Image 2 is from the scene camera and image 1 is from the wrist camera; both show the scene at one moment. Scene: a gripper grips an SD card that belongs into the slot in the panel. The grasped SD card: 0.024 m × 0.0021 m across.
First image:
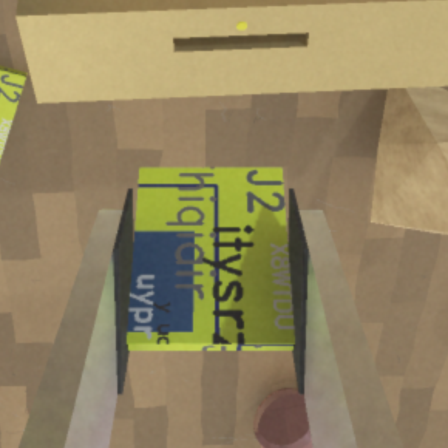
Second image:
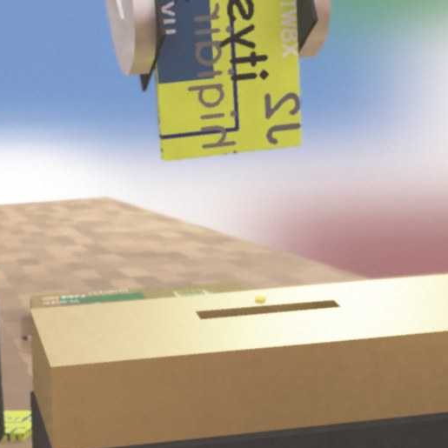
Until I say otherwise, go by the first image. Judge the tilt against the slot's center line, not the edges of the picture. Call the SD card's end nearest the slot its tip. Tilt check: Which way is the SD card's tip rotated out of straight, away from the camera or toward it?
The tip is rotated 4.6° away from the camera.
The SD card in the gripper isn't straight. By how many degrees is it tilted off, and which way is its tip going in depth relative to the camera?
4.6°, tip away from the camera
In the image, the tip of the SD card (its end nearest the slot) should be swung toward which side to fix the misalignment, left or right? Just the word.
left
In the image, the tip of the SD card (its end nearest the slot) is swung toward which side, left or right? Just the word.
right
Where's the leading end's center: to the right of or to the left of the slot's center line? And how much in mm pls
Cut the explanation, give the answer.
left, 7 mm
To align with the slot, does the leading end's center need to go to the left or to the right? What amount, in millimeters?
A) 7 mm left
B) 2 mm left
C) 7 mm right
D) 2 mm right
C
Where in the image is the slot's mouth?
[241, 42]
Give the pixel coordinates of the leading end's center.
[210, 170]
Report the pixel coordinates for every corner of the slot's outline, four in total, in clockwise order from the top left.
[173, 38], [309, 32], [307, 46], [173, 52]
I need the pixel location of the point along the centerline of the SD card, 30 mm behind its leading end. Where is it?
[210, 334]
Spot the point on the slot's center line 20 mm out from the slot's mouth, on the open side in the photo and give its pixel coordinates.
[249, 126]
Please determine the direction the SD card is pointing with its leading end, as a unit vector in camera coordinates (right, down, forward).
[0.00, -0.71, 0.71]
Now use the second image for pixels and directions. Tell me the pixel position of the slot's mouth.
[268, 309]
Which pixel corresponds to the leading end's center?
[231, 152]
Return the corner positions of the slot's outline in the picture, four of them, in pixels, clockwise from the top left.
[194, 311], [333, 299], [341, 307], [200, 319]
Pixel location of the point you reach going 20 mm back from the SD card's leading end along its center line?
[225, 32]
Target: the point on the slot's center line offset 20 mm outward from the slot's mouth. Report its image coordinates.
[272, 201]
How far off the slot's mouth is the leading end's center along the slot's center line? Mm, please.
29 mm
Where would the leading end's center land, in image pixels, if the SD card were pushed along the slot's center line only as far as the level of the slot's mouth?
[228, 312]
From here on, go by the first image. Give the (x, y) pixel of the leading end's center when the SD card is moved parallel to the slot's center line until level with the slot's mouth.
[202, 43]
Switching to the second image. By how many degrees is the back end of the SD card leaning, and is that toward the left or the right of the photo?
4.2°, toward the left.
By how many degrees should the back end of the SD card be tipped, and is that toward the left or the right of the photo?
4.2°, toward the right.
